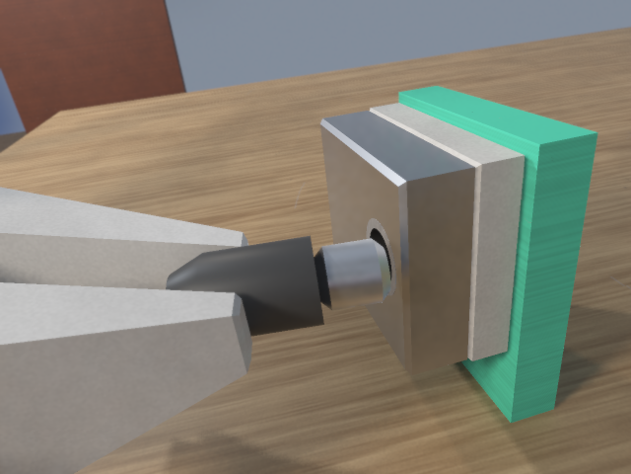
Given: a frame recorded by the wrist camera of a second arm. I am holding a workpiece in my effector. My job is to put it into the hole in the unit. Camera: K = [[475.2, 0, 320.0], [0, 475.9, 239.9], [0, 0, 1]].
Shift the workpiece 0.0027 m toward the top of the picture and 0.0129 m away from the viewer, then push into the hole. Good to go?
Not yet. Swing the workpiece's tail end 4.4 deg toward the bottom of the picture and 9.3 deg toward the viewer, pivoting on its tip. Then make that move, and slide it straight in.
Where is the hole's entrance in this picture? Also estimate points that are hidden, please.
(380, 257)
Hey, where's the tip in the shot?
(385, 268)
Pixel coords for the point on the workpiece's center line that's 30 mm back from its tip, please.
(238, 292)
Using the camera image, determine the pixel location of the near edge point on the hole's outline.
(389, 254)
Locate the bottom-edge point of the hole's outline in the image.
(387, 286)
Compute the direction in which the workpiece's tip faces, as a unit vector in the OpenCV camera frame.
[0.99, -0.16, 0.02]
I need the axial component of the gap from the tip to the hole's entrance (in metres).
0.0035 m
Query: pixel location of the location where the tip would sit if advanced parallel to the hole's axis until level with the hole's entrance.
(401, 264)
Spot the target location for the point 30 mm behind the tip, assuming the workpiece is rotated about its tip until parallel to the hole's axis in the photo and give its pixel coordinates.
(238, 304)
